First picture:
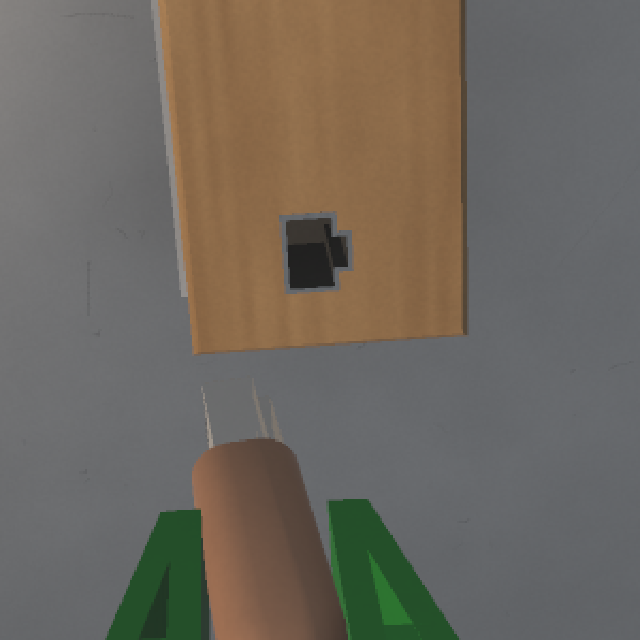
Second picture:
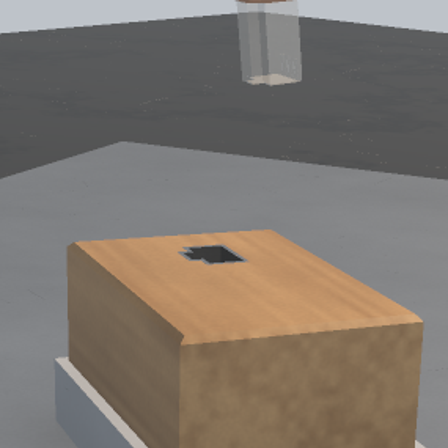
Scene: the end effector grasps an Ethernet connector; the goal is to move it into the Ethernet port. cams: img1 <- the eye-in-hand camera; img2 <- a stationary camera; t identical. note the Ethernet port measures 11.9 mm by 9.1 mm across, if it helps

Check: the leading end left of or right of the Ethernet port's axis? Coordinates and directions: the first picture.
left
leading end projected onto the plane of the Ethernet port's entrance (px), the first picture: (223, 297)
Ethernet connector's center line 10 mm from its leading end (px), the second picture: (270, 25)
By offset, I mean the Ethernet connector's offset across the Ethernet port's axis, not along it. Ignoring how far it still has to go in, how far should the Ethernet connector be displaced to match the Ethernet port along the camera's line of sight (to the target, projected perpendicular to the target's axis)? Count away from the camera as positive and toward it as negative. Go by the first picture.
-6 mm
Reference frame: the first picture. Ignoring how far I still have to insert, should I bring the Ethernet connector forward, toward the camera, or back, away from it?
I should bring it forward.
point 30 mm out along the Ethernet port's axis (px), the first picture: (331, 359)
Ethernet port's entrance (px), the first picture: (310, 253)
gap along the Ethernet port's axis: 32 mm
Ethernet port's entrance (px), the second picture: (215, 254)
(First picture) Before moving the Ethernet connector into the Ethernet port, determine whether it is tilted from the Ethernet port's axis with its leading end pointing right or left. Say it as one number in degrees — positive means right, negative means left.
-6
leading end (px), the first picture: (229, 415)
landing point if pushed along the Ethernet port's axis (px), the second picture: (268, 241)
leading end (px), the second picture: (274, 79)
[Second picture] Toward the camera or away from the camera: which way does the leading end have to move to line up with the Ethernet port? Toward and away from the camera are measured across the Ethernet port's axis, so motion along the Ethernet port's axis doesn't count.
toward
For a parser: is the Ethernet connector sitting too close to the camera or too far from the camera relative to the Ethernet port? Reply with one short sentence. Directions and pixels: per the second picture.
It is too far from the camera.
